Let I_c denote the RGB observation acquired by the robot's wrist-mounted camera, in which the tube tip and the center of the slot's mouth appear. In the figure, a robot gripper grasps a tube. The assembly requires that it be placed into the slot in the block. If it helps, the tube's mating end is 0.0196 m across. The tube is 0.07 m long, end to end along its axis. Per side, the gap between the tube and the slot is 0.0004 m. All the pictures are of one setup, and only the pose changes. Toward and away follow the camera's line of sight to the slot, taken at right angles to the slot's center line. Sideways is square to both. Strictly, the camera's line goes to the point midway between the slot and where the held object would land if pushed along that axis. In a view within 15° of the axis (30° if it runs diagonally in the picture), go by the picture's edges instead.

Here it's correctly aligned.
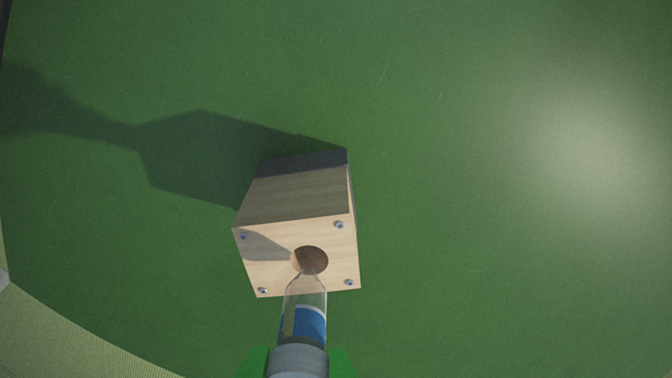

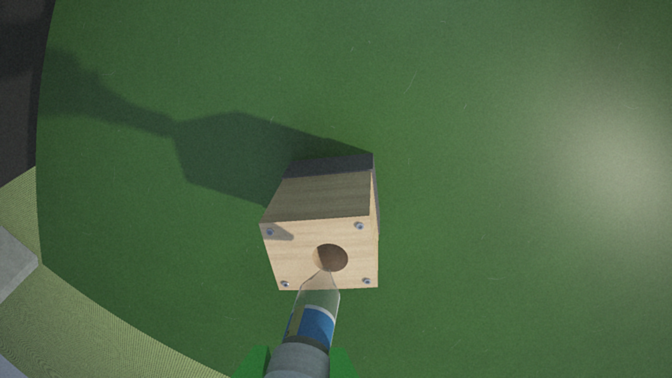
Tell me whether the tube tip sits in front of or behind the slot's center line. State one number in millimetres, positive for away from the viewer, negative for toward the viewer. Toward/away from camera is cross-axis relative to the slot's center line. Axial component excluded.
-5.9
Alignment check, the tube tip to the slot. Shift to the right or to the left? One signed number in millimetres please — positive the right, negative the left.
1.0
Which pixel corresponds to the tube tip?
(325, 270)
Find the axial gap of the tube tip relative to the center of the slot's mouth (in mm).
18.3 mm

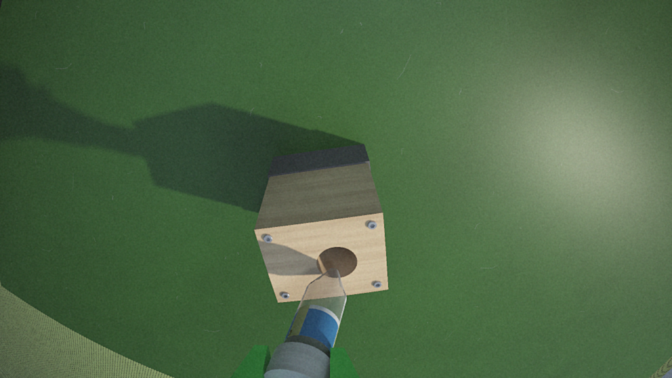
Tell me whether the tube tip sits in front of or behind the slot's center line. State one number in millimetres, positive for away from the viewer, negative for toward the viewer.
5.1
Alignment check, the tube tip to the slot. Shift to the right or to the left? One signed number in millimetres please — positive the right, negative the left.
1.8
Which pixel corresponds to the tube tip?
(333, 271)
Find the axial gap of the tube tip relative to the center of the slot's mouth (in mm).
0.7 mm

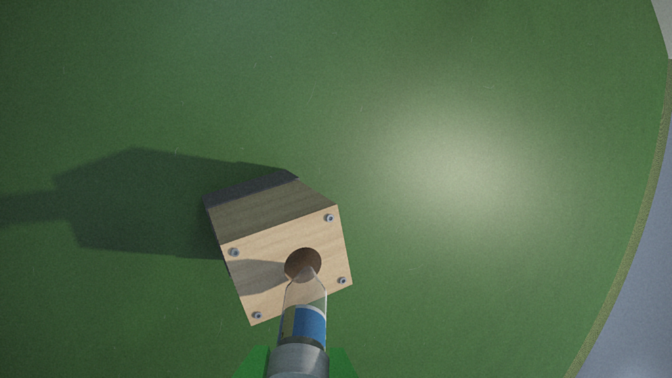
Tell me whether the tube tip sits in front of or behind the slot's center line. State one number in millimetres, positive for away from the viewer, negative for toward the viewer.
2.9
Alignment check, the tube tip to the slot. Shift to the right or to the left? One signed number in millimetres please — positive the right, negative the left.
-0.7
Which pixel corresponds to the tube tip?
(308, 269)
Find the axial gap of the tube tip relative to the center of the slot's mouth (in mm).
1.3 mm

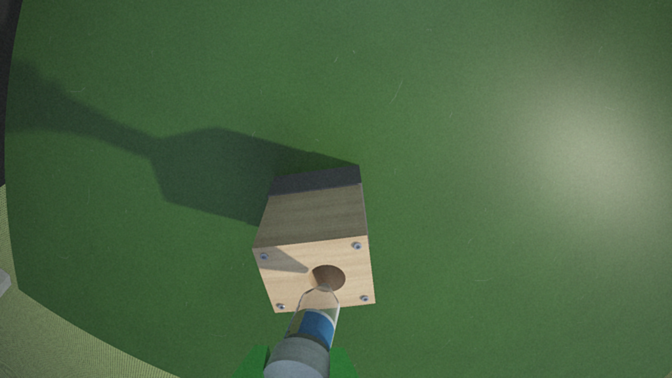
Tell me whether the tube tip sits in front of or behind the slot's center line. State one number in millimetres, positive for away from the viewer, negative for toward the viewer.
-2.8
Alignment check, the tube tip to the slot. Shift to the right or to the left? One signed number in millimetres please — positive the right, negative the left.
0.7
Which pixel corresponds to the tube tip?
(325, 286)
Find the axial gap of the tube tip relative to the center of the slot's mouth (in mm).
9.4 mm

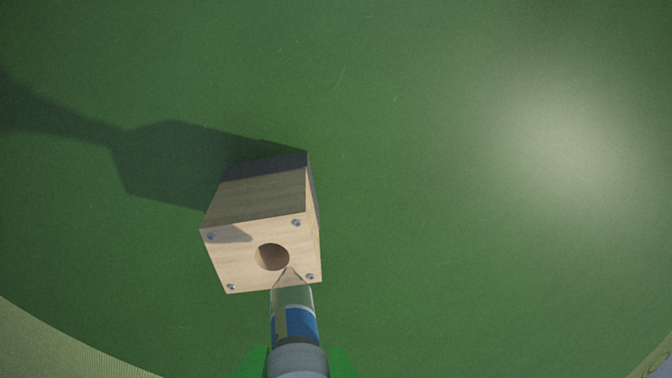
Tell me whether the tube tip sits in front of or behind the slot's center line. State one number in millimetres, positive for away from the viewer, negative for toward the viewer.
-8.3
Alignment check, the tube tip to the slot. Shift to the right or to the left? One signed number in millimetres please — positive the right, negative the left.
-9.8
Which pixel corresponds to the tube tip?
(289, 269)
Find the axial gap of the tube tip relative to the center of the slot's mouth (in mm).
19.3 mm

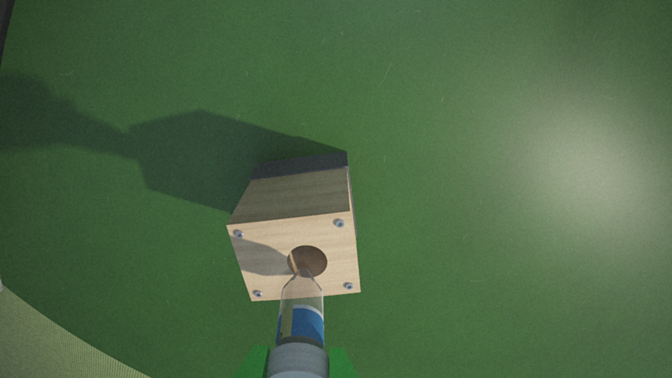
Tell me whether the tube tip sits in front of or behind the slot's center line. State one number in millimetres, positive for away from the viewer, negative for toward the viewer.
5.7
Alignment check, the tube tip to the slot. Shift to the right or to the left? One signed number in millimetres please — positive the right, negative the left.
1.3
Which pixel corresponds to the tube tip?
(303, 270)
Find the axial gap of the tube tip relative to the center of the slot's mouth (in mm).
0.3 mm

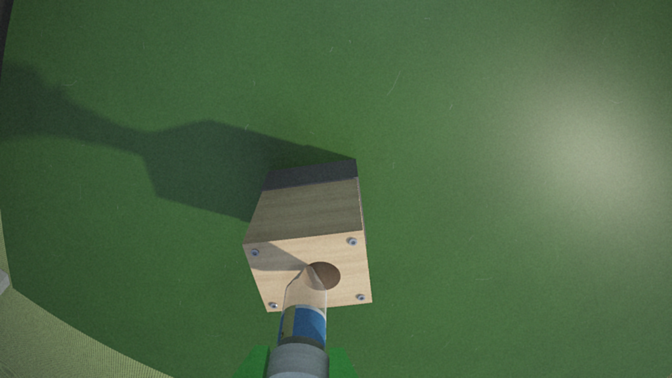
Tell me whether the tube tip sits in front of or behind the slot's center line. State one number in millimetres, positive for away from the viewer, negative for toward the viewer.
-5.5
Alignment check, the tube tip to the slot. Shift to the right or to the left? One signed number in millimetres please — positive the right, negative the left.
6.9
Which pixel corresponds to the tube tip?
(308, 269)
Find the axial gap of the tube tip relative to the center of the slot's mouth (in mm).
1.5 mm
